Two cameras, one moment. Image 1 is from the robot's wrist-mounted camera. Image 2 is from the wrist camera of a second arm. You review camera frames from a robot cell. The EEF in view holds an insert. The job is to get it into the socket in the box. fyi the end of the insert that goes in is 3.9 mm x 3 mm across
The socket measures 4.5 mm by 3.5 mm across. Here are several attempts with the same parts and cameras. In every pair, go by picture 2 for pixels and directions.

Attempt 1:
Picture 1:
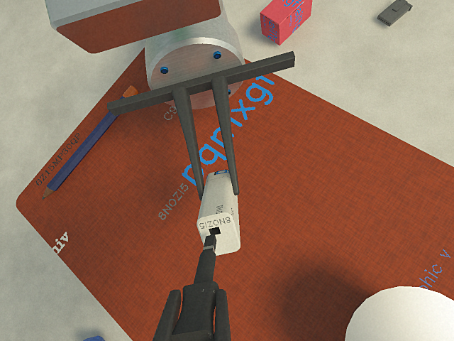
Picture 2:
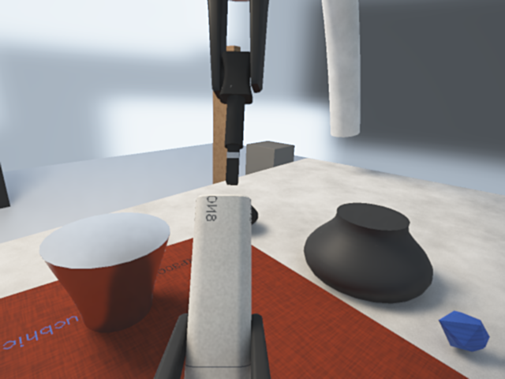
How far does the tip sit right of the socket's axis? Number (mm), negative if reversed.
1
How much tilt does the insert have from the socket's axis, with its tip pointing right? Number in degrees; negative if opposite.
-1
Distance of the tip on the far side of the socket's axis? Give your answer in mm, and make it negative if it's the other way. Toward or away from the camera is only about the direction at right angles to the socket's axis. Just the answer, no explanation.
-1
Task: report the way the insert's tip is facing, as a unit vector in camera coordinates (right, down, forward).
[-0.03, 0.96, -0.28]

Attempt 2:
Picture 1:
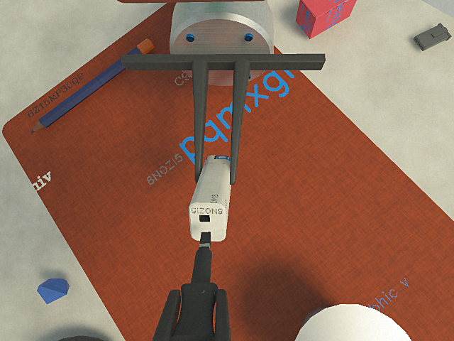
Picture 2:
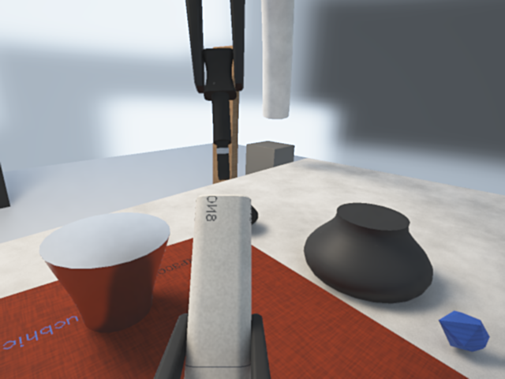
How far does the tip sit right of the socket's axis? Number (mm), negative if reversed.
-2
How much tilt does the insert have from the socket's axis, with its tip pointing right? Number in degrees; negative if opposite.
4
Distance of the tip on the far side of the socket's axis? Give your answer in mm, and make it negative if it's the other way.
2
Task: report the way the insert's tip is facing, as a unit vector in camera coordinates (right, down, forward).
[0.07, 0.97, -0.25]
